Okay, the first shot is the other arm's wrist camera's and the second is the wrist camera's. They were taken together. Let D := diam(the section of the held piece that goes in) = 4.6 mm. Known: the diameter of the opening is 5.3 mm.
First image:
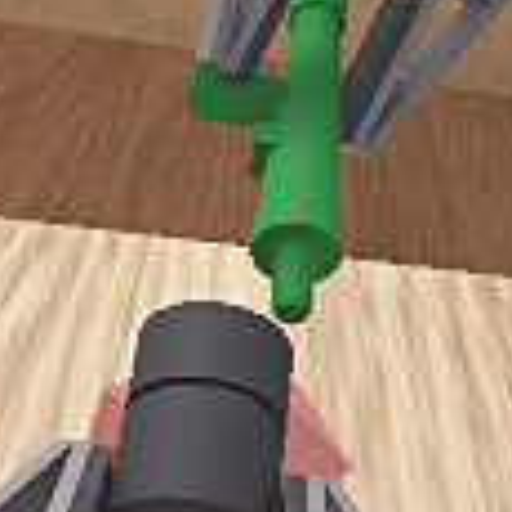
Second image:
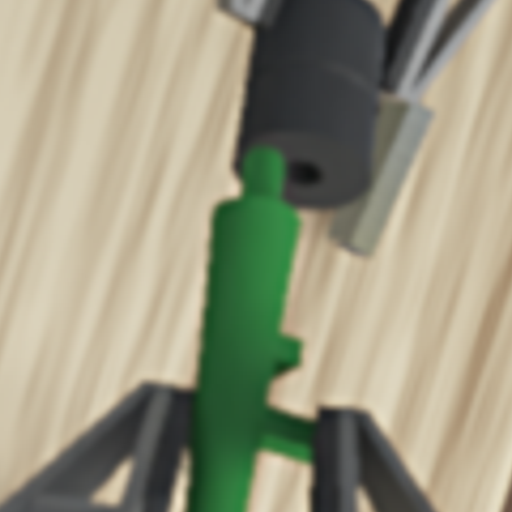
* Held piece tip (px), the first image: (290, 314)
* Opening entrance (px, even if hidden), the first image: (215, 349)
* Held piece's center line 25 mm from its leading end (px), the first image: (305, 148)
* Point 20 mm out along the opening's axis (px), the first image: (236, 211)
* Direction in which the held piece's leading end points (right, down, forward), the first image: [-0.09, 0.83, -0.55]
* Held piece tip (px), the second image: (265, 155)
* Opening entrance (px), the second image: (300, 173)
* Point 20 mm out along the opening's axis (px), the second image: (282, 321)
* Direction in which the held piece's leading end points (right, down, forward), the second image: [0.11, -0.91, 0.39]
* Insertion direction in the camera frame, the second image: [0.11, -0.90, 0.41]
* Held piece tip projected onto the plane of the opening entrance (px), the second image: (268, 134)
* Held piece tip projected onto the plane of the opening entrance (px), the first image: (288, 336)
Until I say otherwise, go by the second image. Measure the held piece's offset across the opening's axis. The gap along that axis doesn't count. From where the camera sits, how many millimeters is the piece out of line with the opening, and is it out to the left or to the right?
4 mm, to the left
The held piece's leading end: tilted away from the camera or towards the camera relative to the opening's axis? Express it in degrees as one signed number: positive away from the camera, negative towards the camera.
-1
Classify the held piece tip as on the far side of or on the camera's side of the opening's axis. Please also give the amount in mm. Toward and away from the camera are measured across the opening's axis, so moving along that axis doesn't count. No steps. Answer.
7 mm to the camera's side
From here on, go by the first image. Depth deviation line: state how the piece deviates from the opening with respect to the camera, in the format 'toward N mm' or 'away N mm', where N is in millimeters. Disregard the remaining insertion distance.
toward 4 mm
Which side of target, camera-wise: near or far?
Near.
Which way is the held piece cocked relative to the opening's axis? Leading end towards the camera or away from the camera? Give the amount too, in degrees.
1° towards
